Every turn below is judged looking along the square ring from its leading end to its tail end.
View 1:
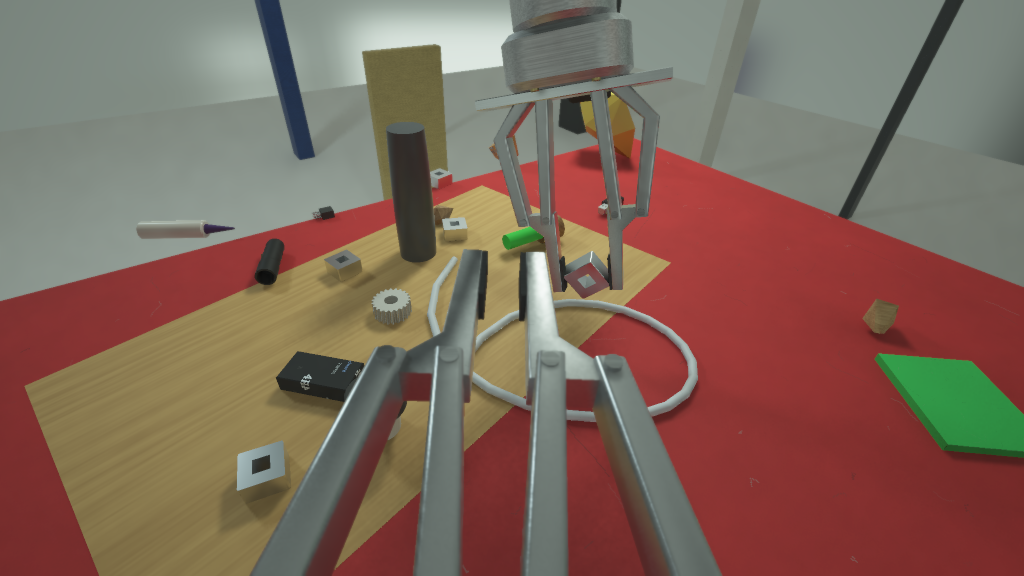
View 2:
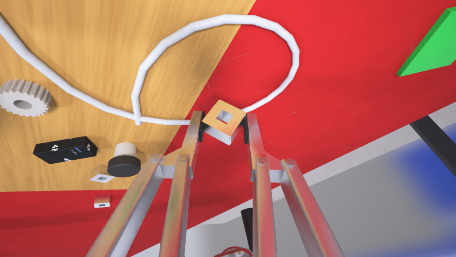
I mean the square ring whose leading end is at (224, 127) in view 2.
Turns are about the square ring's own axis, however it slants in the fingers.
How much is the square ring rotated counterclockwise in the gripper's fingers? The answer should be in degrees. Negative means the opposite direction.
29
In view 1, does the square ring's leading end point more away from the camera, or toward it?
Toward
